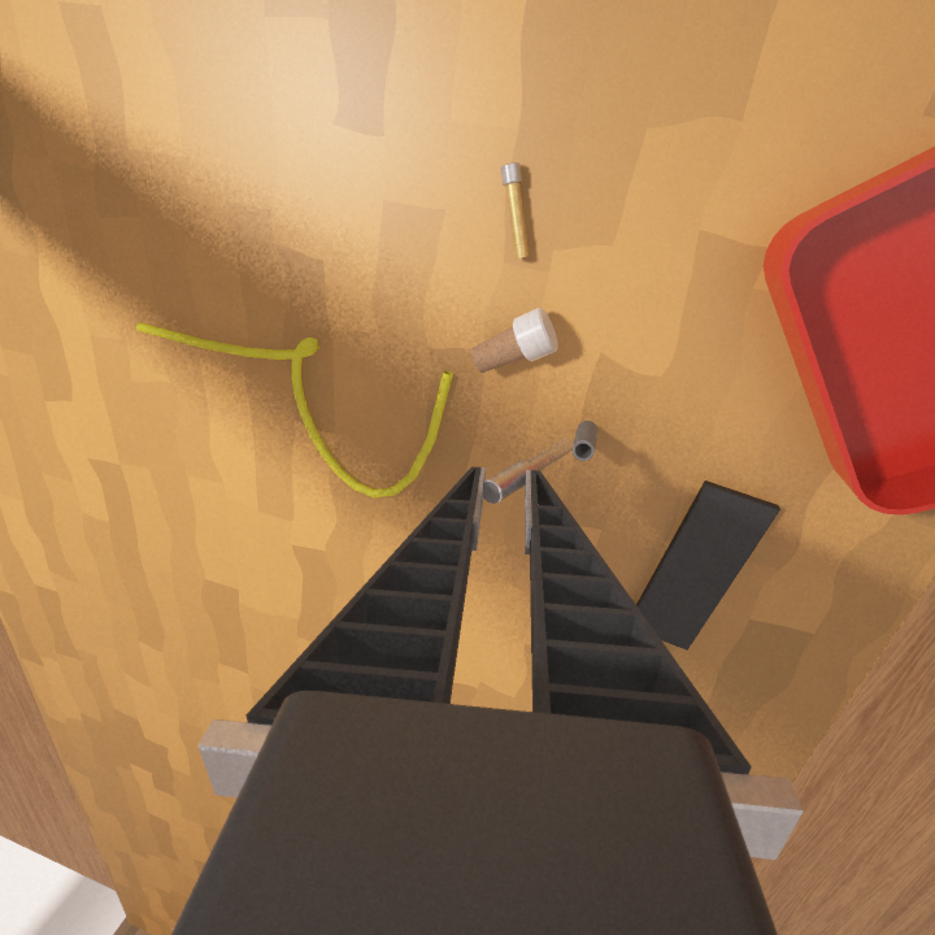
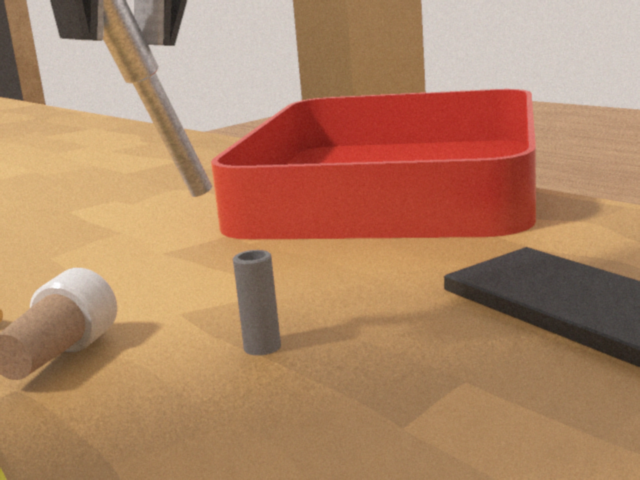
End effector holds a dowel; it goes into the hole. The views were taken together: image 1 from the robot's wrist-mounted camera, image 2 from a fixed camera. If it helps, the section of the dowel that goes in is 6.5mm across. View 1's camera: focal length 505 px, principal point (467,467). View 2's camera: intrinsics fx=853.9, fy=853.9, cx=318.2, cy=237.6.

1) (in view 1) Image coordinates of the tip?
(567,445)

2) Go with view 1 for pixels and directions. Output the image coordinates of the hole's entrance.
(583,450)

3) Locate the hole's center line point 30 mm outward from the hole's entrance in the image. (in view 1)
(577,478)

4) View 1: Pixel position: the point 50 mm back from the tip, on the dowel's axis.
(504,483)

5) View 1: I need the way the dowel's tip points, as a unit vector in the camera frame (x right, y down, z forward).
[0.60, -0.32, 0.73]

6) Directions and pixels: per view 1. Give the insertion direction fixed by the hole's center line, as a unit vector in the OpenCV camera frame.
[0.28, -0.42, 0.87]

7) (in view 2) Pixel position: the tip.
(201,190)

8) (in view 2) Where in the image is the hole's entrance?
(251,255)

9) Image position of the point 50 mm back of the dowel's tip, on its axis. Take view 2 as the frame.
(115,22)

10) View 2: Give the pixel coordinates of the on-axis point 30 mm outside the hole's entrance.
(239,149)

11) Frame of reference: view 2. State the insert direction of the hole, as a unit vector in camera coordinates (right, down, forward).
[0.08, 0.95, 0.31]

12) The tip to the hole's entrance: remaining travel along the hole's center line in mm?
19.3 mm

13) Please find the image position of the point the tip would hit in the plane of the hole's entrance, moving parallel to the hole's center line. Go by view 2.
(210,256)

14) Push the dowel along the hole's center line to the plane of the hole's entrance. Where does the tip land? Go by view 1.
(571,429)

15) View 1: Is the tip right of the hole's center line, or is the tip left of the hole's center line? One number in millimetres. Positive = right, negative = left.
-7.7

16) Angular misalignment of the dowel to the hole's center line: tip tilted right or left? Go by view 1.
Right

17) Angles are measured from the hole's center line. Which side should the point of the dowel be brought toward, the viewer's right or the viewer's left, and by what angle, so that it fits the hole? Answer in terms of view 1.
The viewer's left, 21°

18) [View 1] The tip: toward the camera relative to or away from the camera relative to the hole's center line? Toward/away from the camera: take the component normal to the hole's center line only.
Toward

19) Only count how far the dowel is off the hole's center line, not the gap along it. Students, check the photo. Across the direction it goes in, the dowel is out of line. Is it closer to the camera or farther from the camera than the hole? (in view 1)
Closer

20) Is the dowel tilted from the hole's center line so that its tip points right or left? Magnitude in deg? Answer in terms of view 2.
Right, 17°

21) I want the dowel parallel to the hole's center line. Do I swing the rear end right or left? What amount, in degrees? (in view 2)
Right, 17°
